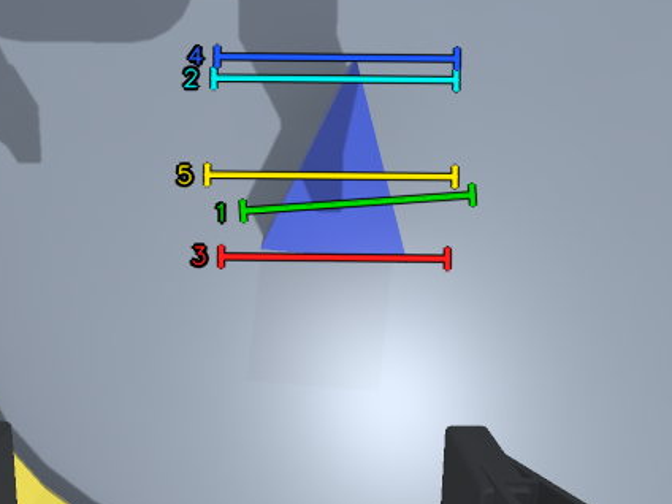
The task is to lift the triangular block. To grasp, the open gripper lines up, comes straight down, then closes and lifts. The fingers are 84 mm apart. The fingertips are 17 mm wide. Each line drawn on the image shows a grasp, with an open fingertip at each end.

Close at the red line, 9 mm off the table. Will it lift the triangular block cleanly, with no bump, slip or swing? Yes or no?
Yes
